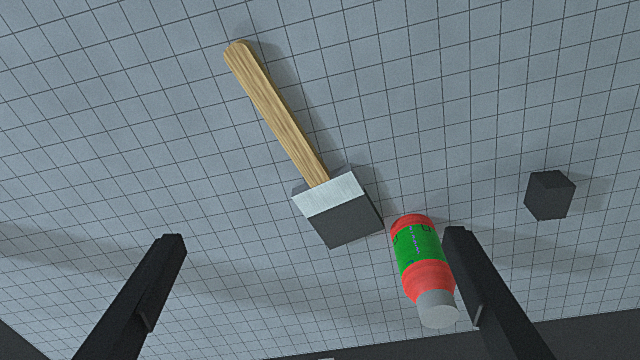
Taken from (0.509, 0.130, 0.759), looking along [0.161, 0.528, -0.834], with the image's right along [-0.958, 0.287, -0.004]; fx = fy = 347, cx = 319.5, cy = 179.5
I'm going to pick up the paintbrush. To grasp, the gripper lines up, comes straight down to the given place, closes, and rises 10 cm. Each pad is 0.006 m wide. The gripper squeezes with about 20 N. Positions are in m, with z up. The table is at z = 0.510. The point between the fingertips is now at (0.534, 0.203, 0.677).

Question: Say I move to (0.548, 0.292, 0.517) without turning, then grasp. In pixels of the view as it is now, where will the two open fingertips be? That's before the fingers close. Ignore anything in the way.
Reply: (283, 187) and (381, 185)

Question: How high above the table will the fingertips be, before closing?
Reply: 0.007 m

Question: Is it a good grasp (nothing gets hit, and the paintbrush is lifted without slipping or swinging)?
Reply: Yes

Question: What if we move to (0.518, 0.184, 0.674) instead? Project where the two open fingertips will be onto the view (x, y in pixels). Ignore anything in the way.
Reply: (204, 180) and (489, 171)

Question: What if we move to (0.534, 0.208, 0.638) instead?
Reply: (220, 187) and (416, 181)

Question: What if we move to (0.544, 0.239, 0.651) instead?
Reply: (221, 263) and (408, 259)

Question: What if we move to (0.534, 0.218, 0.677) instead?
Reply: (206, 272) and (446, 267)
